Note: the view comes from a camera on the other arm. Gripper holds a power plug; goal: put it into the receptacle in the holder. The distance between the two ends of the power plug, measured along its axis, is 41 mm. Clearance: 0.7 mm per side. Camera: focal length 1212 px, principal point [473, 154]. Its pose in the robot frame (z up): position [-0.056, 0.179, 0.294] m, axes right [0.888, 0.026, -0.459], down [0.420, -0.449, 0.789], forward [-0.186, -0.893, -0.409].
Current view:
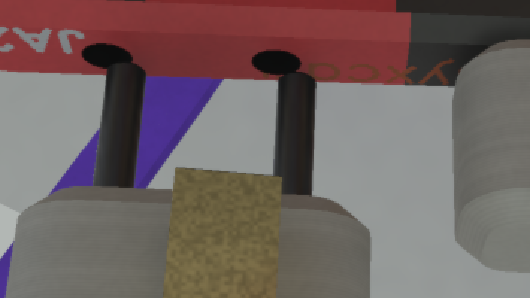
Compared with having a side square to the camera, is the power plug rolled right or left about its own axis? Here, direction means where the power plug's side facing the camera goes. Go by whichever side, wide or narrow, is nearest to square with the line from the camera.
left
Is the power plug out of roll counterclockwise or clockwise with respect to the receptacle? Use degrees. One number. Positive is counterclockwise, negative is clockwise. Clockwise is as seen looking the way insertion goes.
-2
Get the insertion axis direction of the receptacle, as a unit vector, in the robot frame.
[-0.48, 0.00, -0.88]
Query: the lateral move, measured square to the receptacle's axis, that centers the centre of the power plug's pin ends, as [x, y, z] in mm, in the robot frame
[-2.1, 0.2, 1.2]
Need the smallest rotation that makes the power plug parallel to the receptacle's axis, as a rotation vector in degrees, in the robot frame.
[0, 0, 0]
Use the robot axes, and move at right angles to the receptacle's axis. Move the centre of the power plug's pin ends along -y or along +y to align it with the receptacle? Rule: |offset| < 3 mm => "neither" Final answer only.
neither
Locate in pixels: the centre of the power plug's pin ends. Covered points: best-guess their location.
[213, 73]
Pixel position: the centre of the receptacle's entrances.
[192, 59]
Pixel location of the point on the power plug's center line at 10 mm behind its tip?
[206, 151]
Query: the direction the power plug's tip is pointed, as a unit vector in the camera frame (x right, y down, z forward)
[-0.03, -0.89, 0.45]
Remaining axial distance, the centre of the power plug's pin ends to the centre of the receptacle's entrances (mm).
1.8 mm
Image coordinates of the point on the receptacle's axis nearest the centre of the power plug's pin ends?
[191, 73]
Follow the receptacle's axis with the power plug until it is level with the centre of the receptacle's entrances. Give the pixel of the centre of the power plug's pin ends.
[214, 60]
